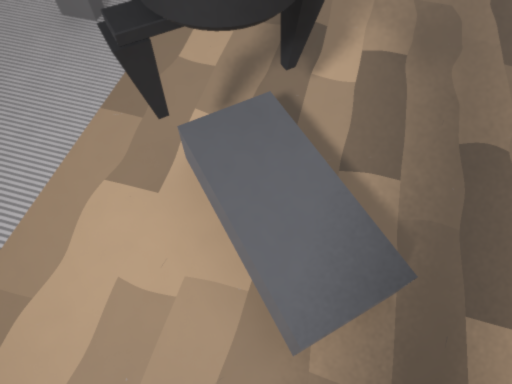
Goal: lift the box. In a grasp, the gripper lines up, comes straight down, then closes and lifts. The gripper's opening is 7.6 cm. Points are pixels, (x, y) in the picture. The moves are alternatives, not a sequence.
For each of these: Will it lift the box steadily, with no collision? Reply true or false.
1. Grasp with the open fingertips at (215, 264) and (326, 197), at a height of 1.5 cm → false
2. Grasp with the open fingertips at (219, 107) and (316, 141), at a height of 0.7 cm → false
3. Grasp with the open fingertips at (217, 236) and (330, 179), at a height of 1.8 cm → true
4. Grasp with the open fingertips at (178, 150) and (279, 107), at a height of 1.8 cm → true
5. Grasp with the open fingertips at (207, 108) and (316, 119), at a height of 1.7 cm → false
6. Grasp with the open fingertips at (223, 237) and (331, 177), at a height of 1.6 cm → true
